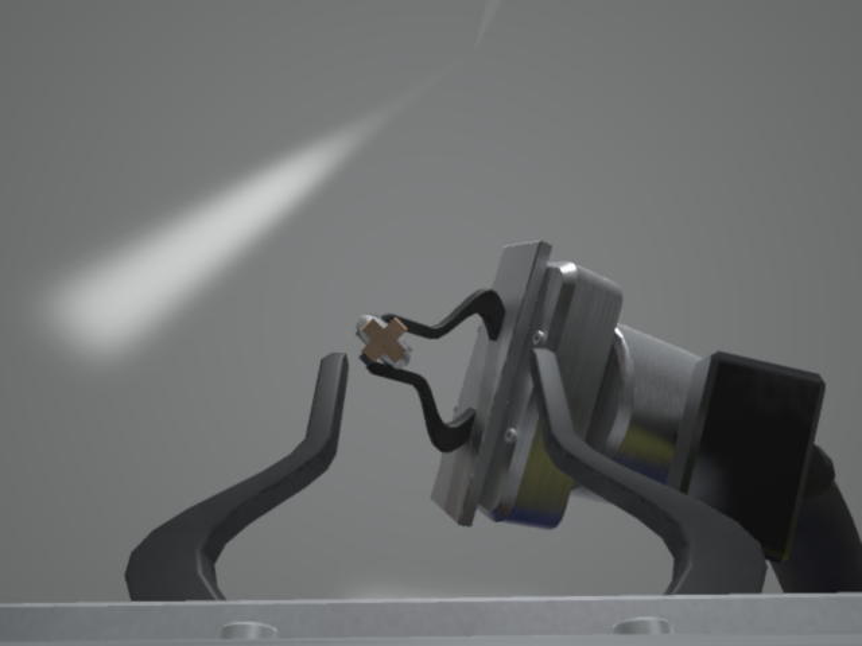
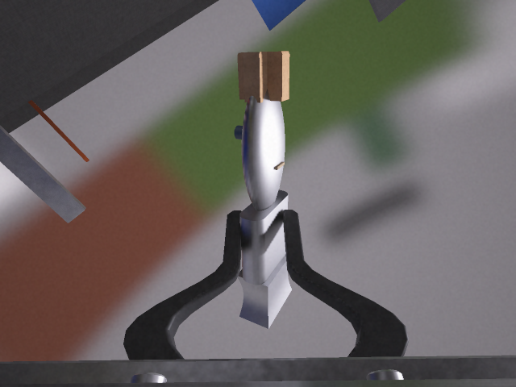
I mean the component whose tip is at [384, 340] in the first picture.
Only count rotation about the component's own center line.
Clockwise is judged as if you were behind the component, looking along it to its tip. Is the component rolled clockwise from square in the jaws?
no
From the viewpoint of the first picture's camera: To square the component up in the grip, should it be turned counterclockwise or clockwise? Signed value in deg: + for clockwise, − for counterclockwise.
-28
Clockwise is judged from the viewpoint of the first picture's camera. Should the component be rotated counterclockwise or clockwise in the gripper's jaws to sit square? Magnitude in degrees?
counterclockwise, 28°
